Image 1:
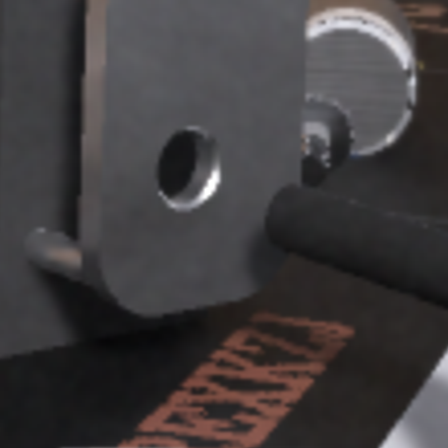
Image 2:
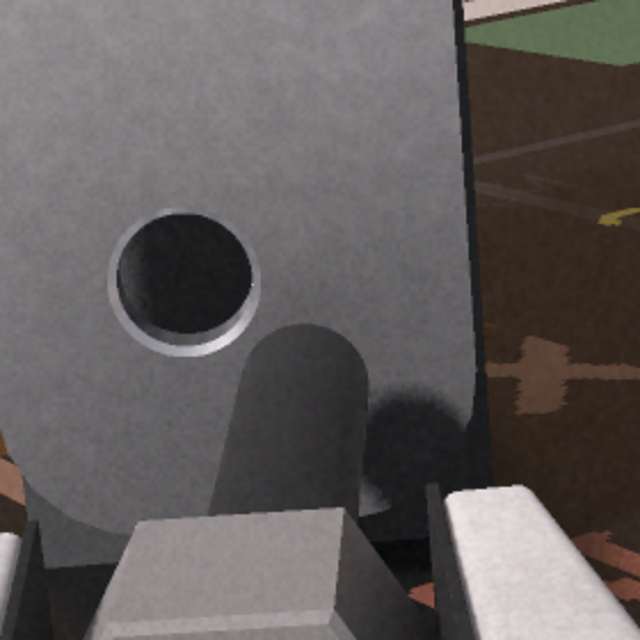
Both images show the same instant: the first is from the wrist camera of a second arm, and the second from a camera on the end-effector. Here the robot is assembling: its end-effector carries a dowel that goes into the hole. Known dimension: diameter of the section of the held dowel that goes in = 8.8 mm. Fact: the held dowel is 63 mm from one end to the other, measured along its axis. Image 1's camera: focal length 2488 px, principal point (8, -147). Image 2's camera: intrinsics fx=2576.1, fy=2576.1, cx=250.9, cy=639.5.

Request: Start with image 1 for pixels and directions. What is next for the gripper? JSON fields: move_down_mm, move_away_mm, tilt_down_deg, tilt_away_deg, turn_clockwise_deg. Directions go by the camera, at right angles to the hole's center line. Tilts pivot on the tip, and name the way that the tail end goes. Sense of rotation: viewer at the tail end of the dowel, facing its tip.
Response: {"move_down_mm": -2.3, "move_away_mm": -9.5, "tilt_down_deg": -1, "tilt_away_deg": 2, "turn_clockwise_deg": 0}

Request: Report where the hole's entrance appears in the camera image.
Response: (188, 168)

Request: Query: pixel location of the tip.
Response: (291, 217)

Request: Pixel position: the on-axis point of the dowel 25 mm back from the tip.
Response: (426, 263)

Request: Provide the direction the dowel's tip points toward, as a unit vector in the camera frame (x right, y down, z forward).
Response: [-0.57, -0.10, 0.82]

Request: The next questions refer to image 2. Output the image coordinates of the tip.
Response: (304, 386)

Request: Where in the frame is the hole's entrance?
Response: (184, 282)

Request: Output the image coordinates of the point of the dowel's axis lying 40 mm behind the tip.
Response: (269, 607)

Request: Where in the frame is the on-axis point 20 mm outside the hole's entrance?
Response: (169, 360)

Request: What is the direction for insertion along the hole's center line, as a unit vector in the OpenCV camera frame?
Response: [0.02, -0.38, 0.92]

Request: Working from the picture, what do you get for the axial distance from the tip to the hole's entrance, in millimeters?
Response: 10.9 mm

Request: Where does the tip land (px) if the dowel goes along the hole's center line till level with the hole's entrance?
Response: (305, 342)

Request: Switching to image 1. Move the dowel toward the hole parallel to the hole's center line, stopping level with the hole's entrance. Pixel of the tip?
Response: (234, 199)

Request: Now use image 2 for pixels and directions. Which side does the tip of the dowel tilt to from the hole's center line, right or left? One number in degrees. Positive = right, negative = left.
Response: 2

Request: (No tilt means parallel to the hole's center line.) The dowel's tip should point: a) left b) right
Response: a
